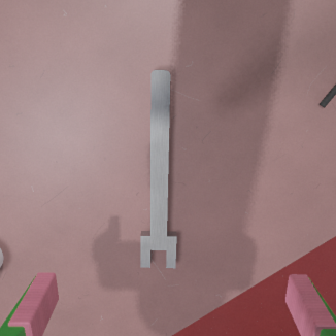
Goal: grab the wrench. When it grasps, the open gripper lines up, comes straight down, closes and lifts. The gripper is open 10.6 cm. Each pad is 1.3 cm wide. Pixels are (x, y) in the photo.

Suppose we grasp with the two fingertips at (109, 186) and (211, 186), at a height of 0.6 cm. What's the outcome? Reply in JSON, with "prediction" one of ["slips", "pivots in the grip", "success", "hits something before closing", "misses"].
{"prediction": "success"}
